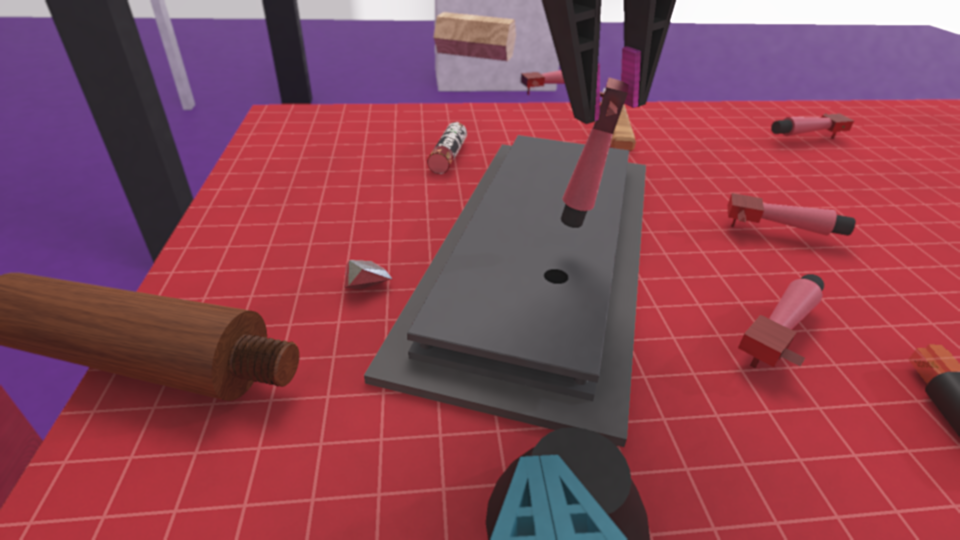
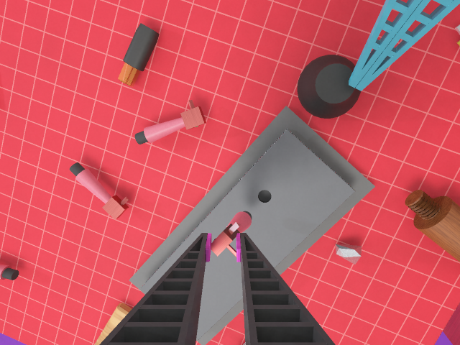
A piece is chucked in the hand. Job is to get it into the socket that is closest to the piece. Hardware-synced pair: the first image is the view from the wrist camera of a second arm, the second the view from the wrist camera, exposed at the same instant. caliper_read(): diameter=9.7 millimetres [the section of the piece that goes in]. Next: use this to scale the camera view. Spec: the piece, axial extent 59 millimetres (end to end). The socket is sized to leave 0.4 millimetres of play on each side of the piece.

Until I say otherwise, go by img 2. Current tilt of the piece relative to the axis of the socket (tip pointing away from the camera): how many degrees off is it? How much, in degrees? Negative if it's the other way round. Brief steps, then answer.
Tip at (245, 217)
50 mm back along its center line: (225, 238)
If it were straight, that would be at (237, 244)
The difference has a component of 1.5 px toward the camera
At about 1.56 px/mm, that's 1.5 / 1.56 = 1.0 mm
Its back end leans asin(1.0 / 50) = 1° that way, so its tip points away from the camera
Answer: +1
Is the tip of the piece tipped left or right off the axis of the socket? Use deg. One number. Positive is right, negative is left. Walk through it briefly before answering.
Tip at (245, 217)
50 mm back along its center line: (225, 238)
If it were straight, that would be at (237, 244)
The difference has a component of 13.3 px left
At about 1.67 px/mm, that's 13.3 / 1.67 = 8.0 mm
Its back end leans asin(8.0 / 50) = 9° that way, so its tip points right
Answer: +9
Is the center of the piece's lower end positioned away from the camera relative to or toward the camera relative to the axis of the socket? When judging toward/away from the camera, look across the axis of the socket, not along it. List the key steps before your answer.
Img 2: tip at (245, 217), socket at (264, 196)
Img 1: tip at (571, 222), socket at (556, 276)
Let g be the gap along the axis, d the offset away from img 2's camera, and s the offset to the right in img 2
s ≈ -10.3 mm
In img 2 it looks 17.8 mm out along the axis: 0.26 g + 0.96 d + 0.08 s = 17.8
In img 1 it looks 23.8 mm out along the axis: 0.8 g + 0.55 d - 0.25 s = 23.8
Solving: g = 16.2 mm, d = 15.0 mm
Answer: Away
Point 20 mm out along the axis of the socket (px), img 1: (562, 236)
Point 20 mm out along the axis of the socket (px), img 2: (263, 203)
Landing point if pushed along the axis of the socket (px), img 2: (247, 210)
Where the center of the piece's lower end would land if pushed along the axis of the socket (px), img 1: (566, 253)
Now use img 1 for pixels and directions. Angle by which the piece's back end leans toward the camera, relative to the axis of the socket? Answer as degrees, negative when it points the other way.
-3
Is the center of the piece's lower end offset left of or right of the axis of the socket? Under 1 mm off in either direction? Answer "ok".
Right
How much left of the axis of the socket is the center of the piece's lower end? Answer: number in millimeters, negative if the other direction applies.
-2.9
